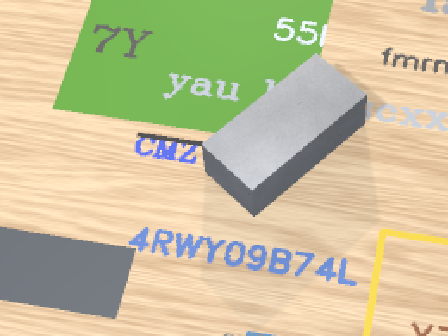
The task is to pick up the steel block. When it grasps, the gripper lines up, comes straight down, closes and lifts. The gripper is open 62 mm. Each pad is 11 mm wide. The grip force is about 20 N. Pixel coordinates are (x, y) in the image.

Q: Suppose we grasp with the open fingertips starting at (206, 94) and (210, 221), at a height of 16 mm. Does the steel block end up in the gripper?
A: No.
